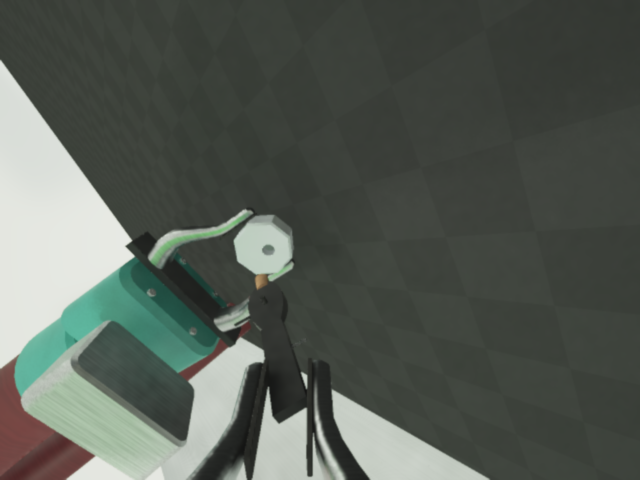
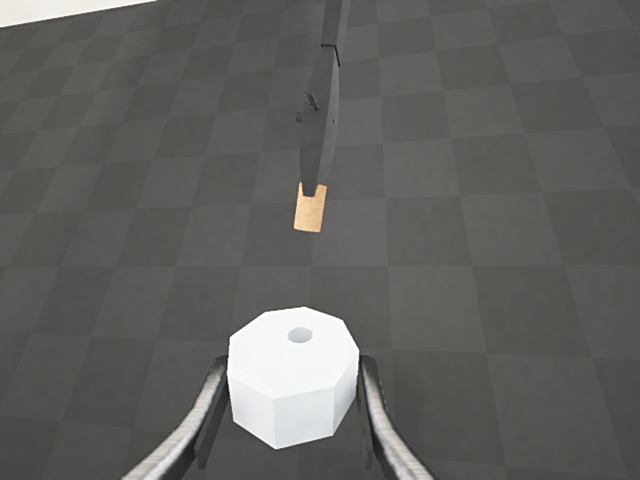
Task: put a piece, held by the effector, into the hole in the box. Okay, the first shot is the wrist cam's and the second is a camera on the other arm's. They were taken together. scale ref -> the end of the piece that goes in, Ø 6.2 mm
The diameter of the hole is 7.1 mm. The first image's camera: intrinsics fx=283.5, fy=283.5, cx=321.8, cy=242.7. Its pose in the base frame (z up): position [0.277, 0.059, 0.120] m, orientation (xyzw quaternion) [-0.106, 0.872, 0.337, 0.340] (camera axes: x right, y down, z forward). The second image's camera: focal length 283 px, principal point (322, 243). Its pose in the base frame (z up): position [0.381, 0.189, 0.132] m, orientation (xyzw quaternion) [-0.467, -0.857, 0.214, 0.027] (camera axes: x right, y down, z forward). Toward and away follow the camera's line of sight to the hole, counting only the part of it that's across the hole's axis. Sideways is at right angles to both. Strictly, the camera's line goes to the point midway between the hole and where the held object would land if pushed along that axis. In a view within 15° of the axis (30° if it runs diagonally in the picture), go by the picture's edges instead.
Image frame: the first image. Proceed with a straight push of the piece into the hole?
No. Tilt the piece's rear end 14° to the left and 6° away from the viewer, pivoting on its tip. Move the piece 0.0014 m to the left and 0.0019 m toward the viewer. Then slide it straight in.
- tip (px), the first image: (261, 278)
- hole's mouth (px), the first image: (268, 250)
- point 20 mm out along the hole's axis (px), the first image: (263, 265)
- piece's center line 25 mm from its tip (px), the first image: (268, 307)
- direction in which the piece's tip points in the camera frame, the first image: [-0.30, -0.35, 0.89]
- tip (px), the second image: (306, 229)
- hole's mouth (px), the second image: (300, 334)
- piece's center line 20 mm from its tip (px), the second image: (319, 142)
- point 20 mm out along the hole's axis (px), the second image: (298, 266)
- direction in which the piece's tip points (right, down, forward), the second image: [-0.14, 0.98, 0.11]
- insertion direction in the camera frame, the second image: [-0.01, 0.94, 0.33]
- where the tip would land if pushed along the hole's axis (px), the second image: (308, 336)
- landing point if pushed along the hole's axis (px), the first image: (269, 253)
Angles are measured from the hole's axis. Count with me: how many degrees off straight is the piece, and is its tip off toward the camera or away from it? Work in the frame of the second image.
12 degrees, toward the camera.
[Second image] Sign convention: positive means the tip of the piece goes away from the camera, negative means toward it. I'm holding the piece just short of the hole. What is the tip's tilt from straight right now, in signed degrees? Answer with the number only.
-12
